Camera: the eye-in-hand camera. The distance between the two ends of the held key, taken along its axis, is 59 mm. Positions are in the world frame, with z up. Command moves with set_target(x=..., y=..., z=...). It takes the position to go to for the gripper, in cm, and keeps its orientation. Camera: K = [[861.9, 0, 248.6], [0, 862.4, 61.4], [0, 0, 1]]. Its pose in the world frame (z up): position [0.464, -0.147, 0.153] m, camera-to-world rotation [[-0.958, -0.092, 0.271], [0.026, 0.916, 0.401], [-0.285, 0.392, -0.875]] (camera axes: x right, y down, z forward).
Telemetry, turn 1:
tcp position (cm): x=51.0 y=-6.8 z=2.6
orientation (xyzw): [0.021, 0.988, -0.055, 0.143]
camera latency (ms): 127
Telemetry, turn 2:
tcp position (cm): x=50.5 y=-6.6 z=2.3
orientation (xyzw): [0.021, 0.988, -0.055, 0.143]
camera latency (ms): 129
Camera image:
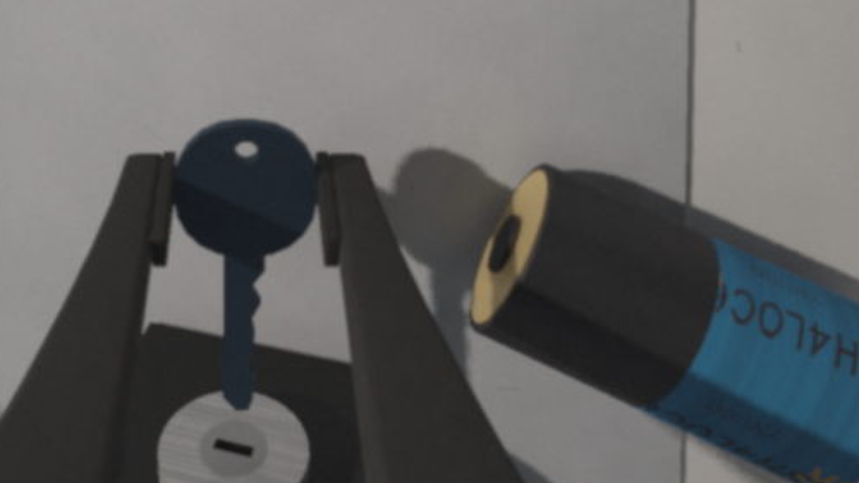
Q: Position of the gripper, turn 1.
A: x=51.0 y=-6.8 z=2.6
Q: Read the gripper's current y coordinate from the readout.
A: -6.6 cm
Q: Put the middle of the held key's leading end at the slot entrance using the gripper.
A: set_target(x=50.7, y=-5.7, z=2.5)
